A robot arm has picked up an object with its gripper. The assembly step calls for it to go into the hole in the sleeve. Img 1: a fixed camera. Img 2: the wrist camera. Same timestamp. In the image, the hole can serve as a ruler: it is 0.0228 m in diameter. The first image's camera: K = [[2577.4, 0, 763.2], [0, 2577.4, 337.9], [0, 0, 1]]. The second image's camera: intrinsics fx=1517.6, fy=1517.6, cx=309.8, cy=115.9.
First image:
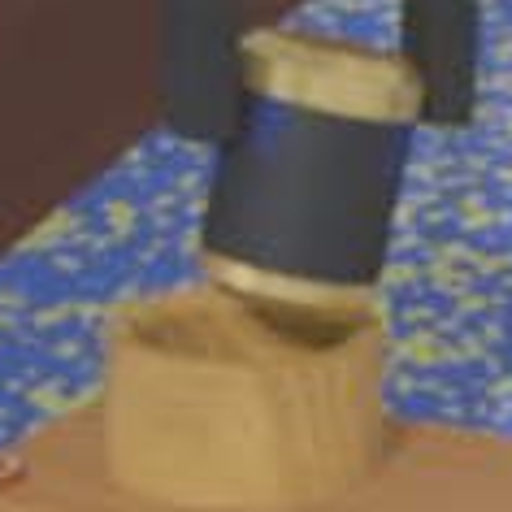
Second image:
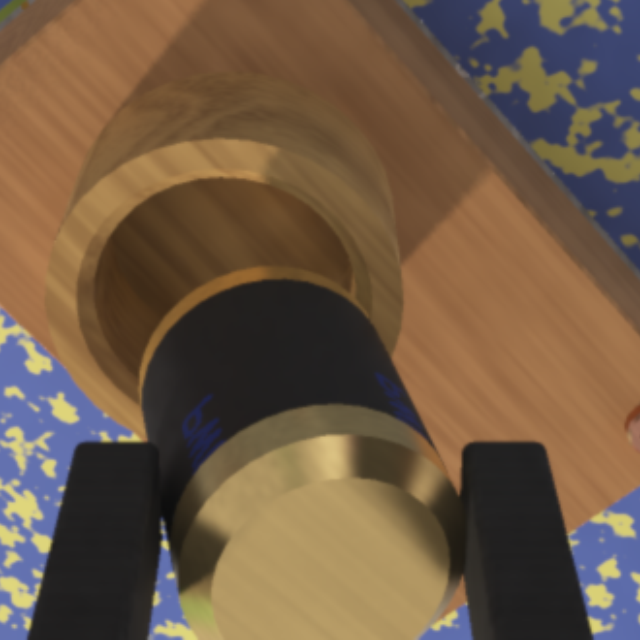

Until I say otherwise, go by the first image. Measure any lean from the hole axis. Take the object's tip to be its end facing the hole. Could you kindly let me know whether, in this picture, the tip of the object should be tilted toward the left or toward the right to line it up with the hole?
The tip should be tilted toward the right.
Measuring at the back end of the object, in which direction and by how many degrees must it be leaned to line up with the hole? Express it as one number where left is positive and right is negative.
+11°
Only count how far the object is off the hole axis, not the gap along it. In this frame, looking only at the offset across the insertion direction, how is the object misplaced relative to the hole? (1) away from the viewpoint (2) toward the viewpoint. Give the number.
2
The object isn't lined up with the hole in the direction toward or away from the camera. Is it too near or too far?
Too near
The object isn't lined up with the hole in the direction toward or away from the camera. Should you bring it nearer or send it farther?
Farther
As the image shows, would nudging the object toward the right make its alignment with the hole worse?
Yes
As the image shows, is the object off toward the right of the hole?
Yes
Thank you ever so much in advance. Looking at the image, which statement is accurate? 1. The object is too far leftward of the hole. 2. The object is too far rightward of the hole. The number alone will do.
2
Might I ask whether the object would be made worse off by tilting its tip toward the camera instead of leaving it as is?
Yes
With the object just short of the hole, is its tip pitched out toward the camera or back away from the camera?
Out toward the camera
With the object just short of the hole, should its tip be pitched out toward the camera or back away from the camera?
Back away from the camera
